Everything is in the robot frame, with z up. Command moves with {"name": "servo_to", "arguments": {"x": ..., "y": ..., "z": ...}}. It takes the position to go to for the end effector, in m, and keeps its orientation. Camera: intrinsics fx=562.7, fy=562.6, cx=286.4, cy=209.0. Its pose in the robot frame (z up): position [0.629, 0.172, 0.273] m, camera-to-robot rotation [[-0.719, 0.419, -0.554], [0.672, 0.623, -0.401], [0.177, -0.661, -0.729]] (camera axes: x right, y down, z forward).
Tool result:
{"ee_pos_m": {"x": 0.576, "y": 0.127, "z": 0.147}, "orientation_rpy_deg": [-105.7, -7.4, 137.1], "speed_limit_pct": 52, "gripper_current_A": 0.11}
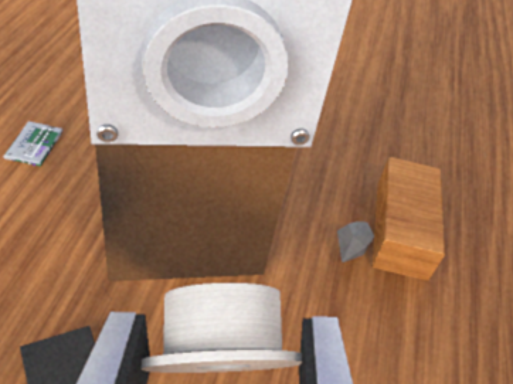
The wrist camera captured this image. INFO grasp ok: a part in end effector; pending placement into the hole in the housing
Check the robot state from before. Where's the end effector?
{"x": 0.576, "y": 0.127, "z": 0.147}

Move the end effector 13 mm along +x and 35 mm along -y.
{"name": "servo_to", "arguments": {"x": 0.589, "y": 0.092, "z": 0.147}}
